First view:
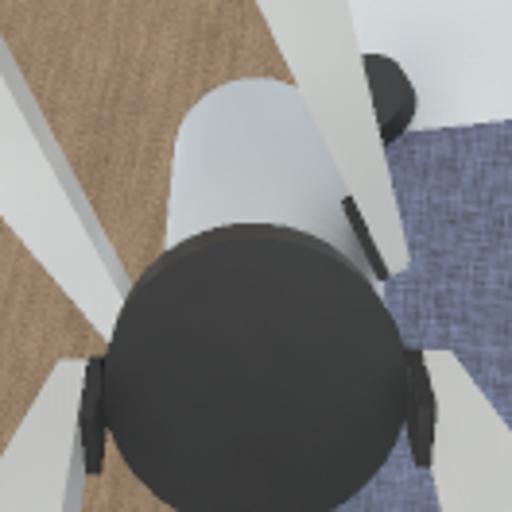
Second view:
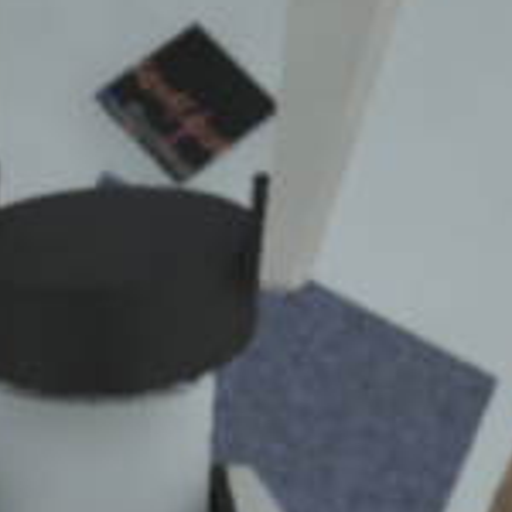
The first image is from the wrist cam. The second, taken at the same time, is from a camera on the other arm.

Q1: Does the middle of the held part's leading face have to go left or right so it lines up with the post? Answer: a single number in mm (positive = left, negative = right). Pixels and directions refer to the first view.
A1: -5.0

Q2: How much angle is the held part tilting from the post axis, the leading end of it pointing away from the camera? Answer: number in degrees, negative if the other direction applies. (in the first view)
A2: 10

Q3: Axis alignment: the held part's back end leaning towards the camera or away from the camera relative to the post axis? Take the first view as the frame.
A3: Towards

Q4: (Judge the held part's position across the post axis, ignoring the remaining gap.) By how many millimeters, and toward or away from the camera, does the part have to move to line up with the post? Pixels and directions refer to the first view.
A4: 7.5 mm away from the camera.

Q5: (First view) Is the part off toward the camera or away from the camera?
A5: toward the camera
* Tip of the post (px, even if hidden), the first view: (286, 378)
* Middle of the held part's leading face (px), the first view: (251, 361)
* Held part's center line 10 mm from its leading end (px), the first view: (254, 379)
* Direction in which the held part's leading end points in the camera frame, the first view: [0.00, -0.23, 0.97]
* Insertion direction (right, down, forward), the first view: [0.00, -0.40, 0.92]
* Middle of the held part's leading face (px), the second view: (108, 328)
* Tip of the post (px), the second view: (92, 361)
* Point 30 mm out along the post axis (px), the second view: (94, 164)
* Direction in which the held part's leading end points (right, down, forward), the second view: [0.08, 0.86, 0.50]
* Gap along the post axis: 7.6 mm
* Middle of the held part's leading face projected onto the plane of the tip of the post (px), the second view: (108, 378)
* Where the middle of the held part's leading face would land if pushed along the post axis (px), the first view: (250, 340)

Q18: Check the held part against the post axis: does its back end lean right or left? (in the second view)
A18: Left

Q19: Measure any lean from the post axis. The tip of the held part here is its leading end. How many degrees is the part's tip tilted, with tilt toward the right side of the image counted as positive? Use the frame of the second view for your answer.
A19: 4°
